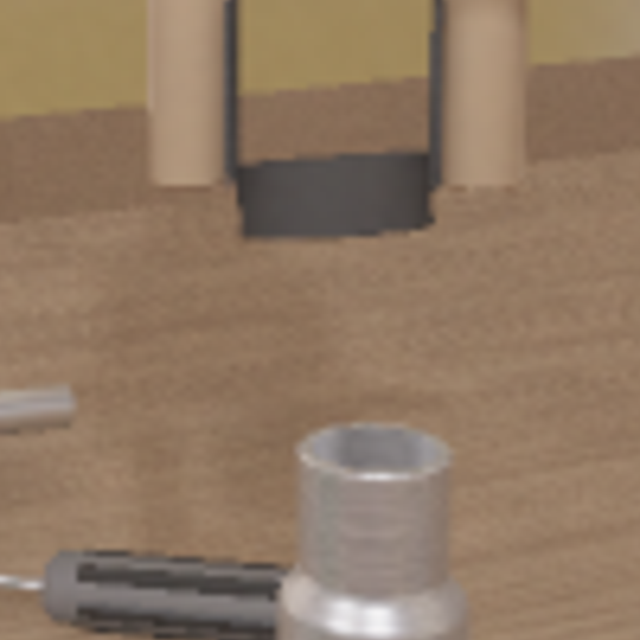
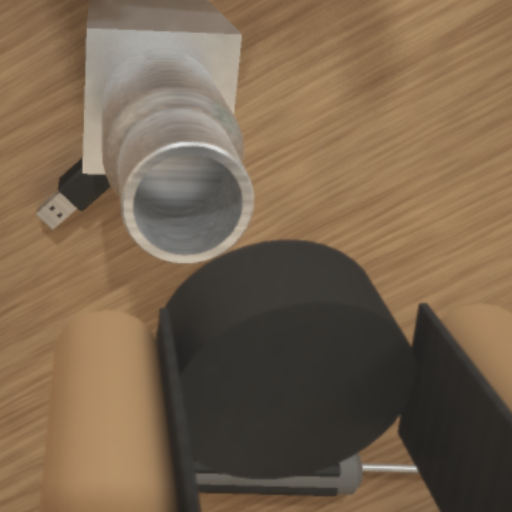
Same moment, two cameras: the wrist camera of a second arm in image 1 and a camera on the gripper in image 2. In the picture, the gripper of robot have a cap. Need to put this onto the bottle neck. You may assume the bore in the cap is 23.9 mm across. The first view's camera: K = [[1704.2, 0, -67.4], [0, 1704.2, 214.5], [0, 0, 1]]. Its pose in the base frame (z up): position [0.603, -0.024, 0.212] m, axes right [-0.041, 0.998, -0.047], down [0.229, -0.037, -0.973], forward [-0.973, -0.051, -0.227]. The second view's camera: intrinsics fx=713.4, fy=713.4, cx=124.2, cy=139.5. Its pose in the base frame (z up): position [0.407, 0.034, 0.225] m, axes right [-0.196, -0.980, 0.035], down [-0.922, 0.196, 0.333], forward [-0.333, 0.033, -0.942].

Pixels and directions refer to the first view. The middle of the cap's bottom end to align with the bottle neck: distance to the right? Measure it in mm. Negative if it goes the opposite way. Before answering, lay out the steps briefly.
Leading end at (336, 231), bottle neck at (374, 448)
Gap along the axis ≈ 33.9 mm
Pushed straight on, it lands at (334, 443)
Its miss has a component of 40.0 px to the left
Scale that way ≈ 6.68 px/mm
Offset = 40.0 / 6.68 = 6.0 mm
=> 6.0
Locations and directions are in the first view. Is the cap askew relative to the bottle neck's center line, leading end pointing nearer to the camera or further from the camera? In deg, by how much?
Nearer, 10°
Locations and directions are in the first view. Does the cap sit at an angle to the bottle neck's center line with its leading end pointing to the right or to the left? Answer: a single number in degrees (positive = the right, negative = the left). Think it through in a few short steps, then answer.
Leading end at (336, 231)
10 mm back along its center line: (331, 165)
If it were straight, that would be at (336, 166)
The difference has a component of 5.0 px to the left
At about 6.85 px/mm, that's 5.0 / 6.85 = 0.7 mm
Its tail end leans asin(0.7 / 10) = 4° that way, so its leading end points to the right
=> 4
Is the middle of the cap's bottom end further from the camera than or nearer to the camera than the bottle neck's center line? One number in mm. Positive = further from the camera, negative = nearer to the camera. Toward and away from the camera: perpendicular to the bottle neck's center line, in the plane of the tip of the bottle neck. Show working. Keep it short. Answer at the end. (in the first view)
The first view: leading end at (336, 231), bottle neck at (374, 448)
The second view: leading end at (266, 328), bottle neck at (188, 206)
Let g be the gap along the axis, d the offset away from the first view's camera, and s the offset to the right in the first view
s ≈ -6.0 mm
In the first view it looks 32.1 mm out along the axis: 0.93 g + 0.36 d = 32.1
In the second view it looks 17.5 mm out along the axis: 0.43 g + 0.87 d - 0.25 s = 17.5
Solving: g = 33.9 mm, d = 1.6 mm
=> 1.6
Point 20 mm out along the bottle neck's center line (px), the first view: (376, 323)
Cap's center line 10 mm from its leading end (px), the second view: (290, 390)
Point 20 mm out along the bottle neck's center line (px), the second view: (204, 264)
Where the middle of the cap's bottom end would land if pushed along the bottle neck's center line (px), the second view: (222, 213)
